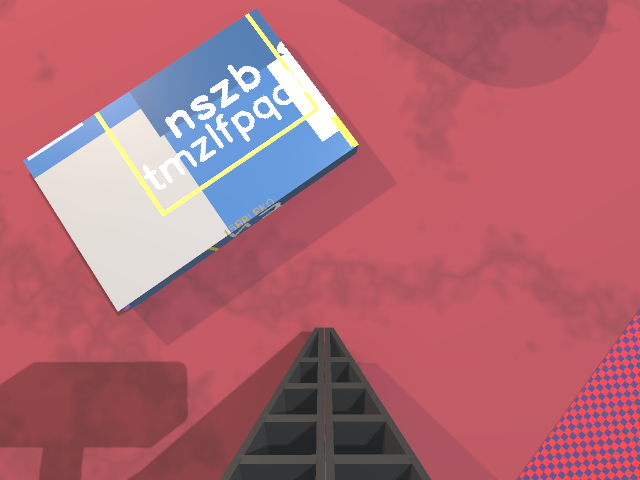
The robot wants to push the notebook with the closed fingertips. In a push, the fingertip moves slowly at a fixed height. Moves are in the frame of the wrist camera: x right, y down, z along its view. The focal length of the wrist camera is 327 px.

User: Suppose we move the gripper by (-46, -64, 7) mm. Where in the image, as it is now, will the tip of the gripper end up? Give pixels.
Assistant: (223, 196)

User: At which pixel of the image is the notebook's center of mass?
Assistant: (195, 156)

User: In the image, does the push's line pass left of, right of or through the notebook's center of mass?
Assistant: Through it

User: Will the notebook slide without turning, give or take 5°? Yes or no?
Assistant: Yes

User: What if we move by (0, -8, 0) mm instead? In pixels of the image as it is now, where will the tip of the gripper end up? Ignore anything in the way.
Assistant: (323, 324)

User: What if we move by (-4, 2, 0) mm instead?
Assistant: (315, 348)
